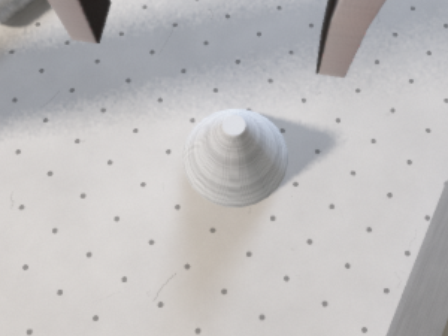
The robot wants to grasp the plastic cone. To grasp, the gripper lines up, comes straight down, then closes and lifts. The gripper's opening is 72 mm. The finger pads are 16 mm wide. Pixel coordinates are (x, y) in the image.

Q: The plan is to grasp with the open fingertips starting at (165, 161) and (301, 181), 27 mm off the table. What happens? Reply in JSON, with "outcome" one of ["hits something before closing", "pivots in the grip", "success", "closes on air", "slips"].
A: {"outcome": "slips"}
